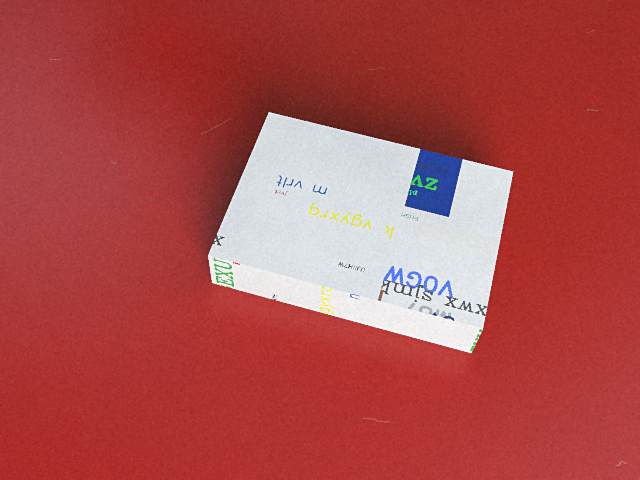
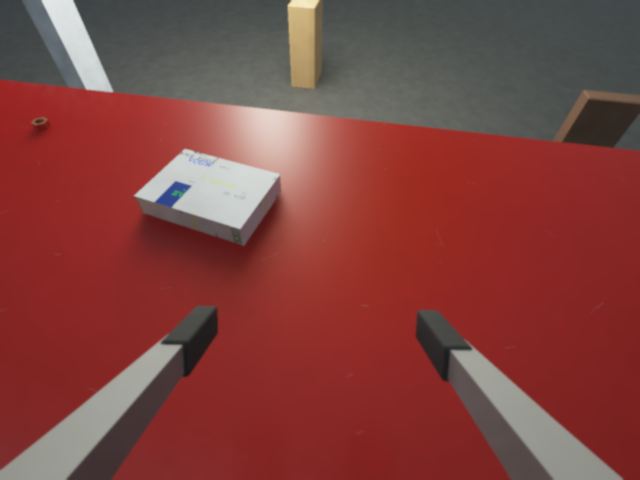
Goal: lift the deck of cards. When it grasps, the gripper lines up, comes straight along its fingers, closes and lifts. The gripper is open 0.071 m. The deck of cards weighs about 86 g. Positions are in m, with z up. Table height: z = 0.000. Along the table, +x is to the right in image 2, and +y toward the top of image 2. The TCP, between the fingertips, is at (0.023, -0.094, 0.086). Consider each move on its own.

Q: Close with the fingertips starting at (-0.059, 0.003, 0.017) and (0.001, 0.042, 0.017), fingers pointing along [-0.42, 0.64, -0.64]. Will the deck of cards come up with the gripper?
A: No.

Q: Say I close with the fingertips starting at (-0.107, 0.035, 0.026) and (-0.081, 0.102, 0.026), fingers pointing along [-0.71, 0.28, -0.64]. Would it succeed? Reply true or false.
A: false

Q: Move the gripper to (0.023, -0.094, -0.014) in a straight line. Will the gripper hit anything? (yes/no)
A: yes

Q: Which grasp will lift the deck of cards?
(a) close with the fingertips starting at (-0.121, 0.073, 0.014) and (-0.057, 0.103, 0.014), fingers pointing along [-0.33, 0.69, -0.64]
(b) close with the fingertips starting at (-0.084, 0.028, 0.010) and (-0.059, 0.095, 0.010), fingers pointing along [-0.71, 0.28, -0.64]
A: (b)
